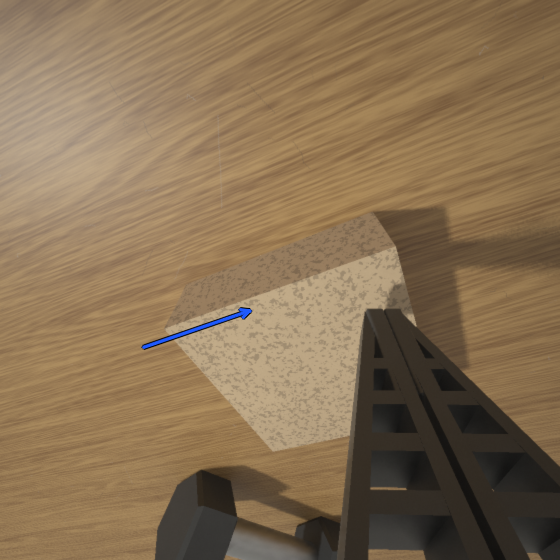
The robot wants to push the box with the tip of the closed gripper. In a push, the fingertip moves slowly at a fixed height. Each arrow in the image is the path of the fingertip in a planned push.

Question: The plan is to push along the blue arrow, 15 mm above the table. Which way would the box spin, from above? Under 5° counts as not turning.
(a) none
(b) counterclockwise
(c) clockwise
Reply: c
